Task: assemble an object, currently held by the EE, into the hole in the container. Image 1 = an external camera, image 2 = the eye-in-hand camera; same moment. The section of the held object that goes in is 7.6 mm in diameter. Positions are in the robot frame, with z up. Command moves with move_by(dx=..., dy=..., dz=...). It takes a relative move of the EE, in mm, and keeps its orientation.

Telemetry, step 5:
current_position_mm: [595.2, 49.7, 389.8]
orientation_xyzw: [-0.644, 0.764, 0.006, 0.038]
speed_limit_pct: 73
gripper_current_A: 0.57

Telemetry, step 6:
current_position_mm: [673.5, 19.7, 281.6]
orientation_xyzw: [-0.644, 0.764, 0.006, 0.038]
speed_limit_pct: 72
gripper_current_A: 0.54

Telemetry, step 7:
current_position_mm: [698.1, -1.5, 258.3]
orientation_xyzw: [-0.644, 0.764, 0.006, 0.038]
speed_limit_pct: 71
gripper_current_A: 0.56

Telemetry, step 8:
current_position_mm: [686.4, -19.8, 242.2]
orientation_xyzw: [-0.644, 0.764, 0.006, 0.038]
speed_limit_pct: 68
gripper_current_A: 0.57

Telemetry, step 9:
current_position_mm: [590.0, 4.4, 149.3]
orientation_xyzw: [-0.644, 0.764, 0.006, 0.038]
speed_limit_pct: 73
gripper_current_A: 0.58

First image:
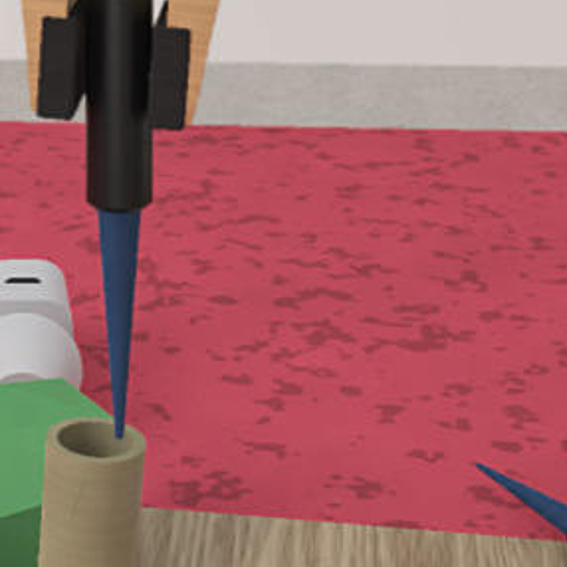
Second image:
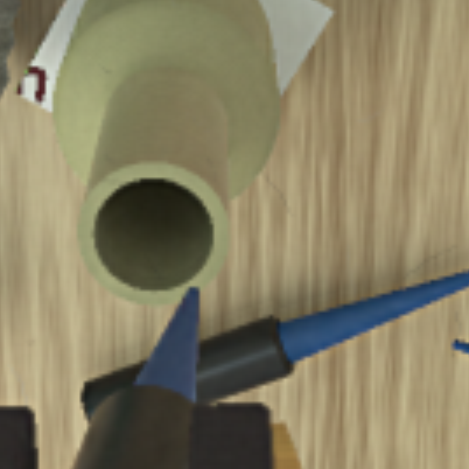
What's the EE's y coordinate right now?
4.4
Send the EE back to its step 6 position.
move_by(dx=83.5, dy=15.3, dz=132.3)
